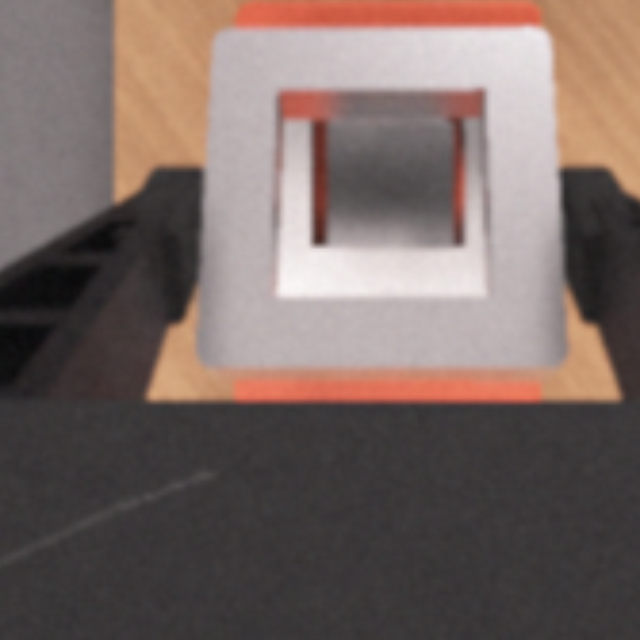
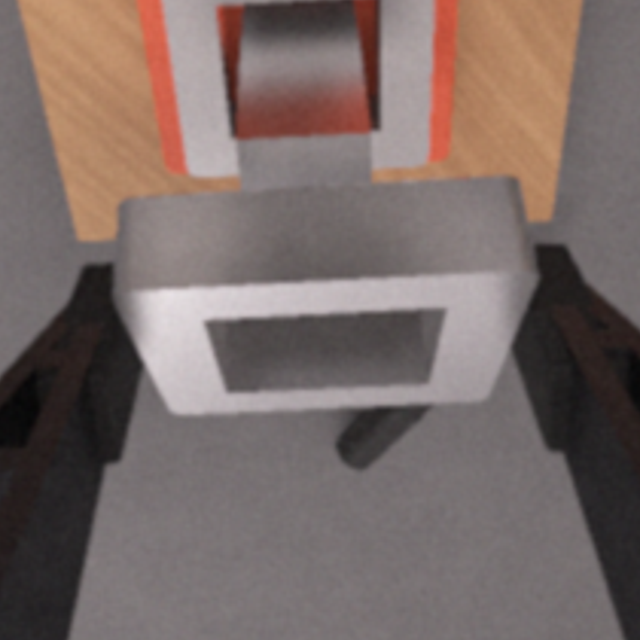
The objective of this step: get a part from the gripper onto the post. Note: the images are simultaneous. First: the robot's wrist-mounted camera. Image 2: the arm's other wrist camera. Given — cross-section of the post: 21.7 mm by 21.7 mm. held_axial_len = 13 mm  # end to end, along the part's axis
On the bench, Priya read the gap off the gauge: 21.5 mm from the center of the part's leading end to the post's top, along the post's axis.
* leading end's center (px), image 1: (382, 213)
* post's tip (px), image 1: (390, 186)
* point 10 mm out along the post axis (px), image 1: (391, 191)
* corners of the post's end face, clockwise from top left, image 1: (327, 123), (453, 123), (454, 249), (327, 249)
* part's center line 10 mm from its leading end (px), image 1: (381, 194)
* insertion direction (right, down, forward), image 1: [0.00, 0.02, 1.00]
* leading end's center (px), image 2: (319, 269)
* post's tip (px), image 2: (306, 189)
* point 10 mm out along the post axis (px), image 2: (307, 229)
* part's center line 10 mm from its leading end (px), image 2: (324, 333)
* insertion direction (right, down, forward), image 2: [0.03, -0.60, 0.80]
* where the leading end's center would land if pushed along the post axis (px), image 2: (315, 178)
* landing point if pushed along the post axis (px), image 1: (381, 200)
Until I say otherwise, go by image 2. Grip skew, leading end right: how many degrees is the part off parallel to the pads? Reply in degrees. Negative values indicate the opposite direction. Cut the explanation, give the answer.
-1
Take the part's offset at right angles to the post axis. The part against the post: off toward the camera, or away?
toward the camera
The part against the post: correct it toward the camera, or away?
away
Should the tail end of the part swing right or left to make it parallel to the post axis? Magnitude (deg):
1 degree left
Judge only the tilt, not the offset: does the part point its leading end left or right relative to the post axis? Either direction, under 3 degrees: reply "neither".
neither
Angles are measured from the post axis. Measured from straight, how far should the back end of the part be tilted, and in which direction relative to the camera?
22°, toward the camera
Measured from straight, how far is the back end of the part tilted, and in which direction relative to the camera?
22°, away from the camera
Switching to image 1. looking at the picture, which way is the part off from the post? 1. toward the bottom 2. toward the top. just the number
1
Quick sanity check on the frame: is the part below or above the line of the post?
Below
